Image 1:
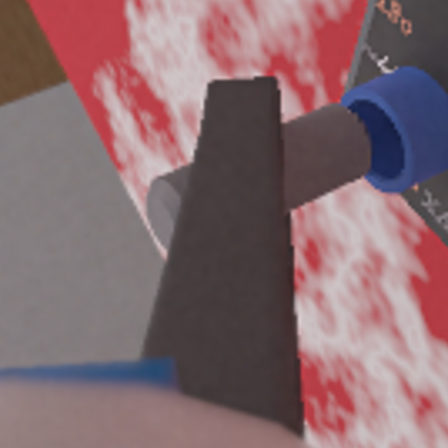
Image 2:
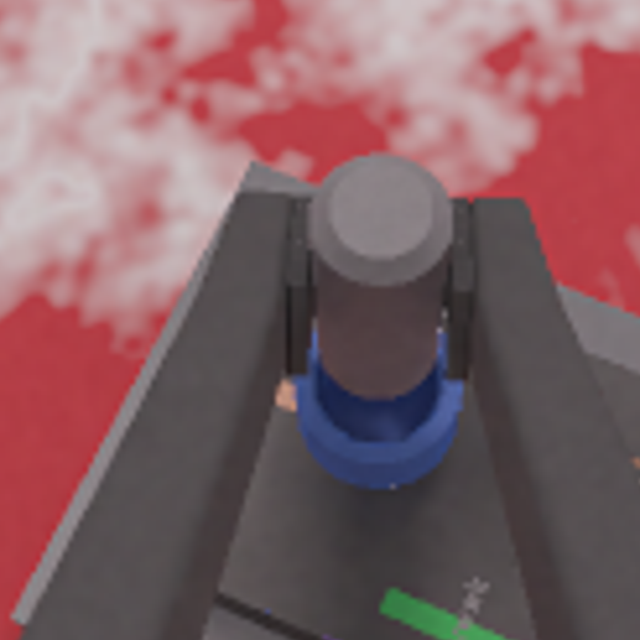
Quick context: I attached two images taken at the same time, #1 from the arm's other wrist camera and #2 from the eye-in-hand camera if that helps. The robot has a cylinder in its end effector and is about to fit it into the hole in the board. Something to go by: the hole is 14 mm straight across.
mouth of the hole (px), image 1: (374, 141)
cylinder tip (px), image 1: (353, 136)
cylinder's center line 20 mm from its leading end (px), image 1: (257, 180)
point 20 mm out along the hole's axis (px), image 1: (277, 186)
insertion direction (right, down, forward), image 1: [0.82, -0.36, 0.45]
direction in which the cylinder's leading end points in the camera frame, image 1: [0.82, -0.36, 0.46]
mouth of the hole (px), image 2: (377, 381)
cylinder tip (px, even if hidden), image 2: (378, 346)
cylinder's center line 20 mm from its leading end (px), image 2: (379, 281)
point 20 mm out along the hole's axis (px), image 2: (377, 319)
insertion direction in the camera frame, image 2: [0.00, 0.41, 0.91]
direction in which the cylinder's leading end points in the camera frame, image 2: [-0.01, 0.40, 0.92]
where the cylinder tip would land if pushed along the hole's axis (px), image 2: (378, 350)
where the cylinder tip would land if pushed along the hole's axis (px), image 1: (360, 133)

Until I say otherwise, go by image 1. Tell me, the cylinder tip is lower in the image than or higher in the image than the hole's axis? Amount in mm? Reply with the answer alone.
2 mm higher

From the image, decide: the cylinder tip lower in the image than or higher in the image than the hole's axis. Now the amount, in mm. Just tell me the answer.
2 mm higher

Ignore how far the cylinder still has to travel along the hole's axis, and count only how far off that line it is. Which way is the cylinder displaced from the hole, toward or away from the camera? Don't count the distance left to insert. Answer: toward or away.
away

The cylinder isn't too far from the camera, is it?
Yes, it is.

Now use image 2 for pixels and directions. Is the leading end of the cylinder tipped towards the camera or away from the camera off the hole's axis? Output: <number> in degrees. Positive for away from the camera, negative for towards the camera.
+0.2
